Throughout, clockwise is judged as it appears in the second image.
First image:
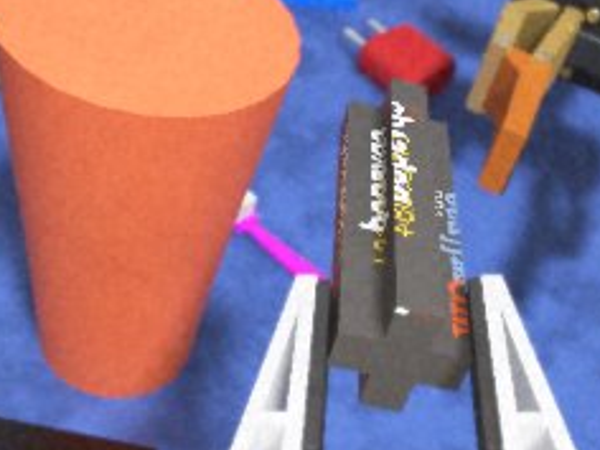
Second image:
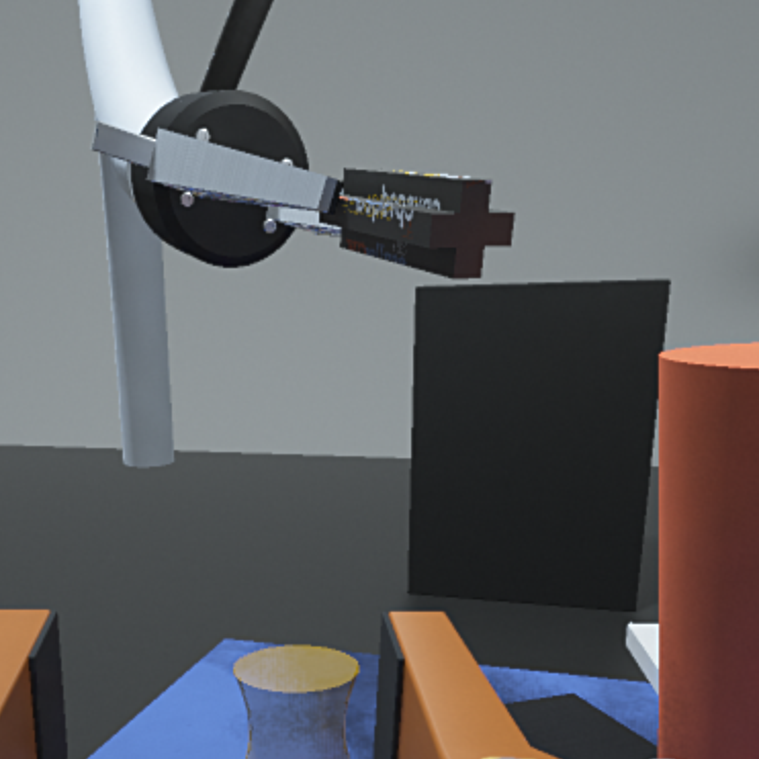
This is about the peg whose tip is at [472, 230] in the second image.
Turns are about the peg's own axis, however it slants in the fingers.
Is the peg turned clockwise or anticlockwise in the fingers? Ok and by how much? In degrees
Anticlockwise, 16°
